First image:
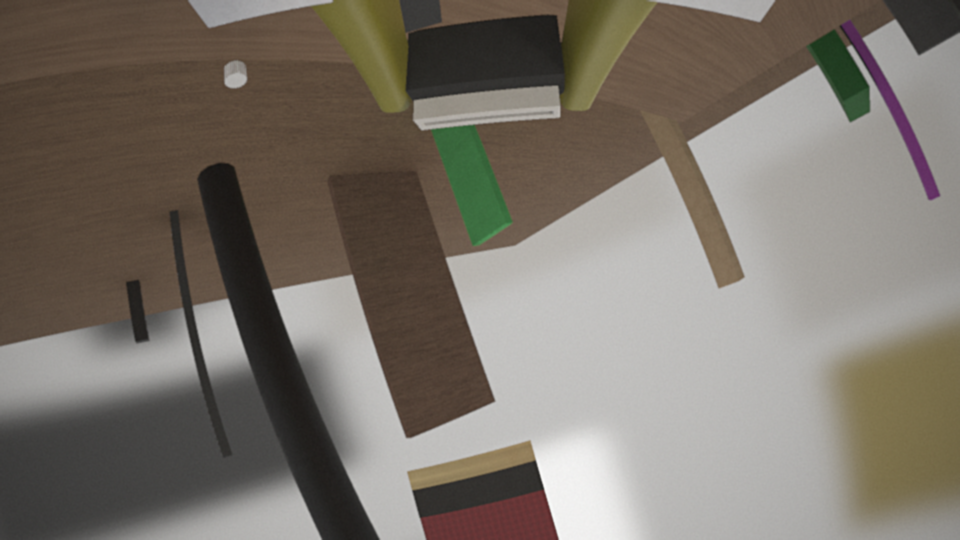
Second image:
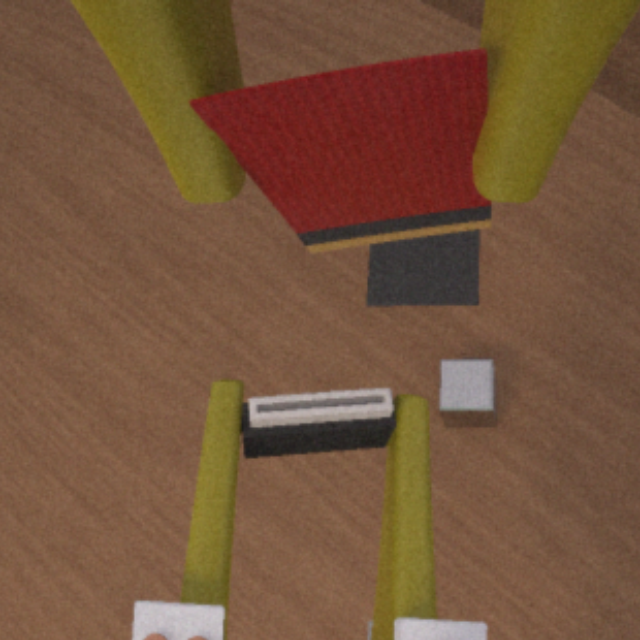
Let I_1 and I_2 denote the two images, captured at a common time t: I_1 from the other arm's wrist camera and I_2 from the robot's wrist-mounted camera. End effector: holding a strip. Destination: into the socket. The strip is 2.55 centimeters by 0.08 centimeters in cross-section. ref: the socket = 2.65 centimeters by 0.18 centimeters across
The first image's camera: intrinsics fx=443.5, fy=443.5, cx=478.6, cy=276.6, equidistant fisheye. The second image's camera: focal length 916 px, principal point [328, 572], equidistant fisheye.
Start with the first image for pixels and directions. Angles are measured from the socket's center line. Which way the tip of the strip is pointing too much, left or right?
It points too much to the left.
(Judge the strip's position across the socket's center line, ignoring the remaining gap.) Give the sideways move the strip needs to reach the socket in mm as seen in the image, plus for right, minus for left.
+5.5 mm
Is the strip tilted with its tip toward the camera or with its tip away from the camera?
It's tilted 16.7° with its tip away from the camera.
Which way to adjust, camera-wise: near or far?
Near.
